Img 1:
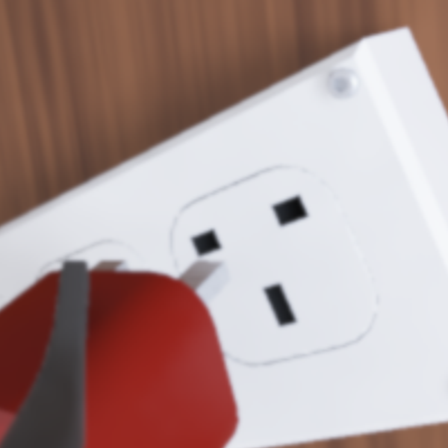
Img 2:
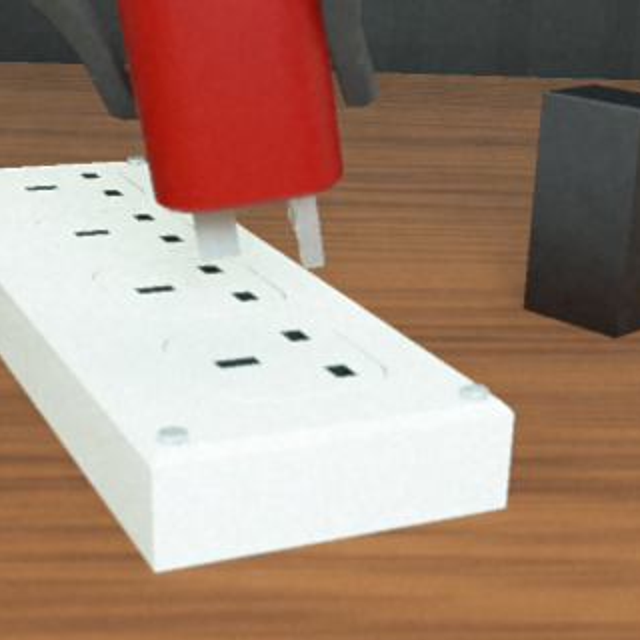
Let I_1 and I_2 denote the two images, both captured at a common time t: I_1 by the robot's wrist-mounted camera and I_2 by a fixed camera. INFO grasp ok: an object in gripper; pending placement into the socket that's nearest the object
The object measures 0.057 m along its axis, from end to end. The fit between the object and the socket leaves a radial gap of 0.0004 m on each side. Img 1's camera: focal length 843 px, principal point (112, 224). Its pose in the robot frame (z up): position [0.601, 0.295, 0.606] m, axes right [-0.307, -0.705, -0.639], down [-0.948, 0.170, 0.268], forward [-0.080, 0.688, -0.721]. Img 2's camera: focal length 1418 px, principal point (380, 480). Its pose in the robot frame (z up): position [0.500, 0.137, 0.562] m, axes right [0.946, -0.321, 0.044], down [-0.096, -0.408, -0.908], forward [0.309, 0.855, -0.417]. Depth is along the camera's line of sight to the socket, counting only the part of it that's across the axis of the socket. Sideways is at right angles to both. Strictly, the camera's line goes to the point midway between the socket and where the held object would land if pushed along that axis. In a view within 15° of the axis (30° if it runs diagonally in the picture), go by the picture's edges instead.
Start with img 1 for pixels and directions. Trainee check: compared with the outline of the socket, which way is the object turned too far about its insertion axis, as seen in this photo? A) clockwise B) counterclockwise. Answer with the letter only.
A
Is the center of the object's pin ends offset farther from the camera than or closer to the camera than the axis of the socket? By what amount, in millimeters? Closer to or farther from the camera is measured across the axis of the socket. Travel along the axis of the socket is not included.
8.7 mm farther
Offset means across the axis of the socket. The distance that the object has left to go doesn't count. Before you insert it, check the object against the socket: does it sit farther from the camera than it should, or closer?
Farther
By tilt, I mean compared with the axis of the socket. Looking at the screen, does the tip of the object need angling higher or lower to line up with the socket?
Lower
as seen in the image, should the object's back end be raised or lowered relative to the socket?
it should be raised.
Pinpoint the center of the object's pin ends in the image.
(176, 312)
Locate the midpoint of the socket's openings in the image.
(264, 270)
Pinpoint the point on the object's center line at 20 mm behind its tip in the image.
(120, 368)
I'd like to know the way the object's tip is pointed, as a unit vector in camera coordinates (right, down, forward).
[0.55, -0.42, 0.72]
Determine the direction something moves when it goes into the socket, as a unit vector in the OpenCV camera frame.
[0.64, -0.27, 0.72]
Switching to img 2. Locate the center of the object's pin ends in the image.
(258, 250)
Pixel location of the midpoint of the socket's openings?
(273, 358)
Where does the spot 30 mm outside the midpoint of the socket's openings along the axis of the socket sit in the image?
(275, 207)
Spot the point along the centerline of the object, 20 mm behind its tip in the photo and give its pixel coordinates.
(242, 150)
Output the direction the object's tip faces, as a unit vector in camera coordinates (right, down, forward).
[0.11, 0.86, 0.50]
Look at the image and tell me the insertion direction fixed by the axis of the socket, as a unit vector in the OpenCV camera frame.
[-0.04, 0.91, 0.42]
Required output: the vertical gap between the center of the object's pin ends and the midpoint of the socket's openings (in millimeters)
19.4
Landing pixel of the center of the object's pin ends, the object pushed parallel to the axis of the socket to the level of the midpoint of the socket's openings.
(257, 343)
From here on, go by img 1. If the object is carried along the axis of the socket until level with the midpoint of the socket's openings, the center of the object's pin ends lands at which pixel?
(230, 280)
